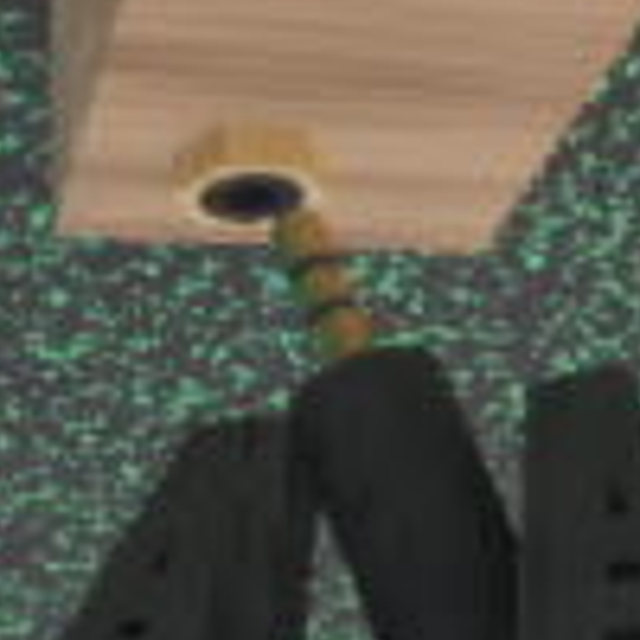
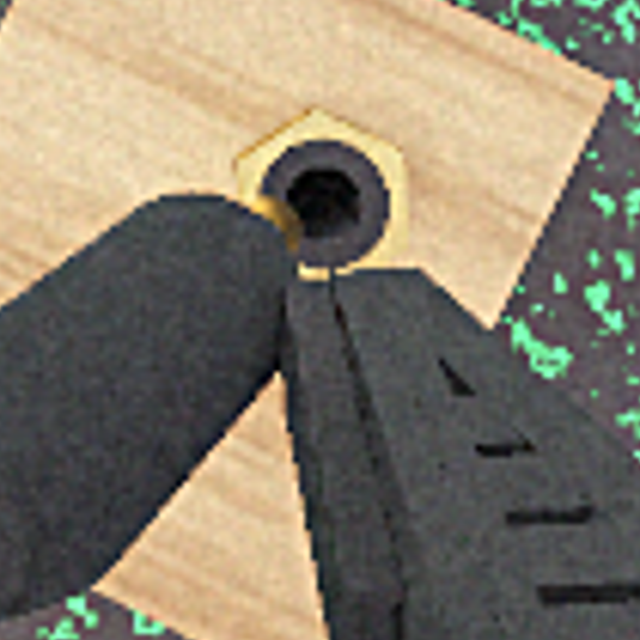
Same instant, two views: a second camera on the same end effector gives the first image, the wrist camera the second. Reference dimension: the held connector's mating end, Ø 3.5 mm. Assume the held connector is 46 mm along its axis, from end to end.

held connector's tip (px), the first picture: (292, 219)
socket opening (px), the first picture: (251, 198)
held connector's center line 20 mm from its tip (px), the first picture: (398, 474)
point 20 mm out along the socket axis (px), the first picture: (268, 486)
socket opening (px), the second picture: (323, 204)
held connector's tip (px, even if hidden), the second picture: (272, 227)
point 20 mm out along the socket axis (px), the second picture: (357, 255)
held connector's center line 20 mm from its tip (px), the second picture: (162, 330)
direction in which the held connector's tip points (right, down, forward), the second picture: [0.39, -0.11, 0.92]
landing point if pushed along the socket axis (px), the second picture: (269, 221)
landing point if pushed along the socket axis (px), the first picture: (290, 184)

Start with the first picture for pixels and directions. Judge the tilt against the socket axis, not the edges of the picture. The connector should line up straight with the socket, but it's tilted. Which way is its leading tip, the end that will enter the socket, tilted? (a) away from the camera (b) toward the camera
a

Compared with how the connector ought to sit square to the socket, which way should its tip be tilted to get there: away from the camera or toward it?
Toward it

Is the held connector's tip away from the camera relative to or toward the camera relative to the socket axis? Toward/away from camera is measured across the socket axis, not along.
toward

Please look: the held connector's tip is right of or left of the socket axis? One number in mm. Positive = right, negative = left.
+2.6

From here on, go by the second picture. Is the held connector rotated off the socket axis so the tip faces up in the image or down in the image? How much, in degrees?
6 degrees up

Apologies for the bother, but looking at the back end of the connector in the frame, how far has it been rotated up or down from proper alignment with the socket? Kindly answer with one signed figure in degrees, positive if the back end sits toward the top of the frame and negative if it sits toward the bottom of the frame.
-6°

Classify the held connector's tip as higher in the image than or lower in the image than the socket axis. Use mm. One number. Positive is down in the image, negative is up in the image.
+1.0
